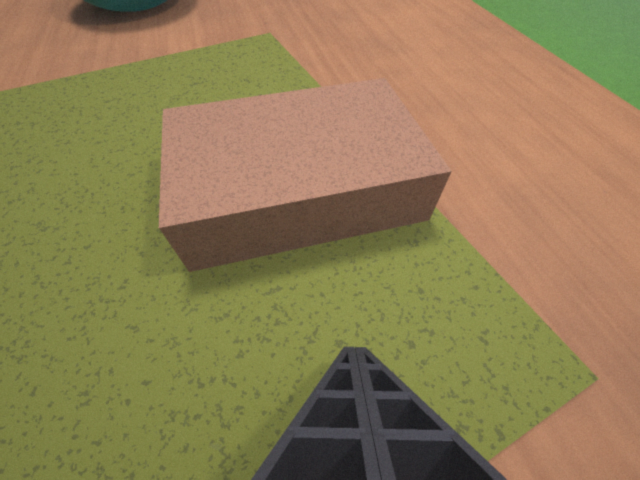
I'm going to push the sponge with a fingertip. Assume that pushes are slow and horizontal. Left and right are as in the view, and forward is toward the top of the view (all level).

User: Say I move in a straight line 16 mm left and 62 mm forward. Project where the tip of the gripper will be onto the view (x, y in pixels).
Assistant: [306, 207]

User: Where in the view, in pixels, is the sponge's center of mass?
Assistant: [297, 165]

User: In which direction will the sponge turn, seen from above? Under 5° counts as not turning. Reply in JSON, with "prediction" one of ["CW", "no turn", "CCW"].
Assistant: {"prediction": "no turn"}
